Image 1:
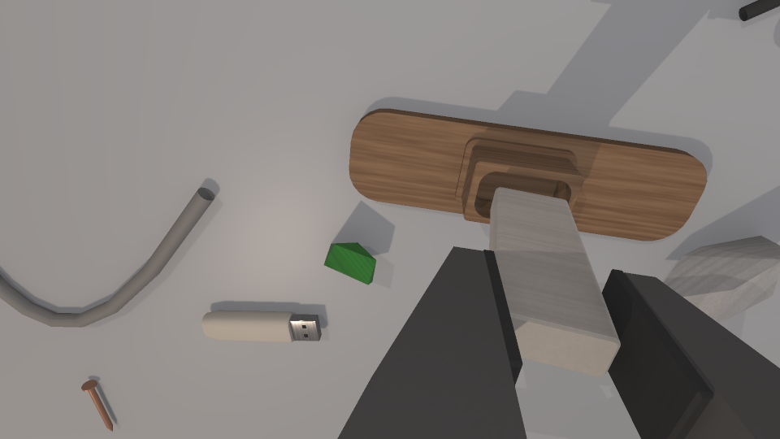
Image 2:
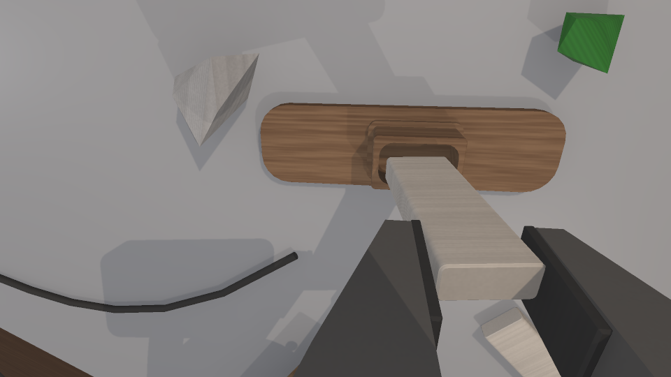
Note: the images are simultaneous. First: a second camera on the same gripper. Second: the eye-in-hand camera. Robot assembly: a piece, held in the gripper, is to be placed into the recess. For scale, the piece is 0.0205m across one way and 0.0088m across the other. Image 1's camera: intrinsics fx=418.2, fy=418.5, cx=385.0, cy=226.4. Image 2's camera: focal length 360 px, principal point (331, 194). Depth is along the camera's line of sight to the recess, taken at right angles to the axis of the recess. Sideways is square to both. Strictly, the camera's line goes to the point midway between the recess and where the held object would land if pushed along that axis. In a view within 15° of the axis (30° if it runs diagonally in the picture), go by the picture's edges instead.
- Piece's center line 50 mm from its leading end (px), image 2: (470, 253)
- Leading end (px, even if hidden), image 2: (415, 168)
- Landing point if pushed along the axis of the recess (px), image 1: (525, 200)
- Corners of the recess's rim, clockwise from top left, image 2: (380, 142), (461, 145), (454, 187), (377, 184)
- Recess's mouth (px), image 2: (417, 165)
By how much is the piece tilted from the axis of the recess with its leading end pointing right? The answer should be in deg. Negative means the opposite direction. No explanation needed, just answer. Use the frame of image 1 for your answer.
5
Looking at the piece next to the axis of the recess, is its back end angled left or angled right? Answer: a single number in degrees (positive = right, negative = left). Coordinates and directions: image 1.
-5
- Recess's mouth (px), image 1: (521, 199)
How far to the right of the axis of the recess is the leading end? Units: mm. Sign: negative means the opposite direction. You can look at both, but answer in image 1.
0.9
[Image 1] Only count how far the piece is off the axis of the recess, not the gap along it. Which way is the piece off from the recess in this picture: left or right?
right
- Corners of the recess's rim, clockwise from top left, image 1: (482, 169), (576, 182), (559, 228), (471, 215)
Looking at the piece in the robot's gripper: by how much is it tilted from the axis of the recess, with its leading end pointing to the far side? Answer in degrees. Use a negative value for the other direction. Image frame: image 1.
6
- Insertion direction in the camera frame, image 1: [0.11, -0.49, 0.86]
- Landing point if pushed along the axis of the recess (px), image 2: (414, 164)
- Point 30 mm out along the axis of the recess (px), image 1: (543, 254)
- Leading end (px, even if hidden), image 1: (527, 206)
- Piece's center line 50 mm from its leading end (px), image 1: (544, 309)
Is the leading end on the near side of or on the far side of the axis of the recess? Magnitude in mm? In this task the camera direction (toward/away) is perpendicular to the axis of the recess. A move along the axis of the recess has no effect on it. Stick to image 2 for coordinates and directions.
Near side, 0.5 mm
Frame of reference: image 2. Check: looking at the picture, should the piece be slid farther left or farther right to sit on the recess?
Farther right
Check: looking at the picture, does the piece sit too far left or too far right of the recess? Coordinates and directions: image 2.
Too far left
